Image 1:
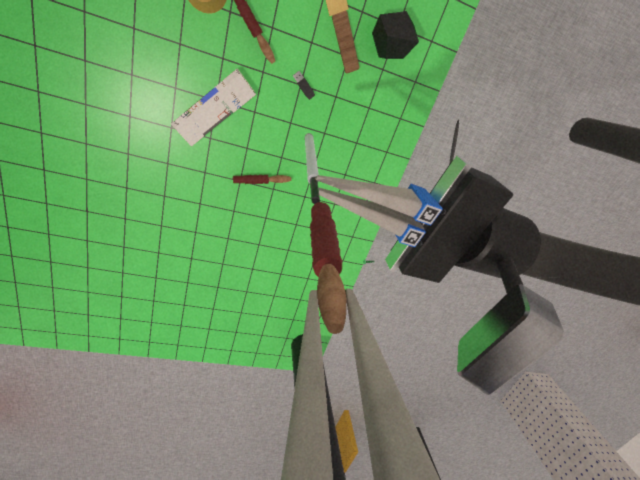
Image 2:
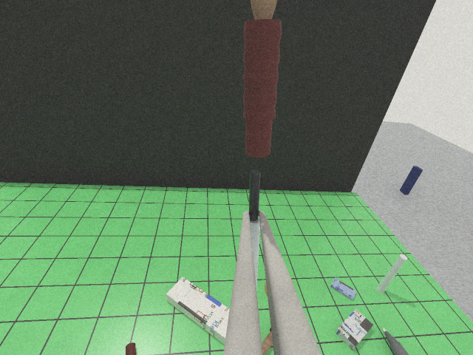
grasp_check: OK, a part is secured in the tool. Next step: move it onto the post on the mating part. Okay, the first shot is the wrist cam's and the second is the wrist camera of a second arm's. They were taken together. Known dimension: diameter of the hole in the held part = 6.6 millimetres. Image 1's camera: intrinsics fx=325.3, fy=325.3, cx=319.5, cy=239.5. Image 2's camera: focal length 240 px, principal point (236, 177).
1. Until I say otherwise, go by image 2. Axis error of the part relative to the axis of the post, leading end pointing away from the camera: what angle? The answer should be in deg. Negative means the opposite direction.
0

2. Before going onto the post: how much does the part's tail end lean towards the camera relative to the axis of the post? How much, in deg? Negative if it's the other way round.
0

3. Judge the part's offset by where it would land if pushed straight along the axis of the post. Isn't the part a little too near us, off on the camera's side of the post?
Yes

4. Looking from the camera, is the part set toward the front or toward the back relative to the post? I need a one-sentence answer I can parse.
It is set toward the front.
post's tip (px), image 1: (315, 201)
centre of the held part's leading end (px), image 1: (320, 210)
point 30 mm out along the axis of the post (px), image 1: (318, 224)
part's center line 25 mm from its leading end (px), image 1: (323, 231)
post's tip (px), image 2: (255, 171)
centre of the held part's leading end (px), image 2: (257, 152)
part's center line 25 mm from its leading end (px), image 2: (259, 105)
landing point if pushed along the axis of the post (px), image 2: (256, 173)
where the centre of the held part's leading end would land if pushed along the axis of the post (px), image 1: (319, 201)
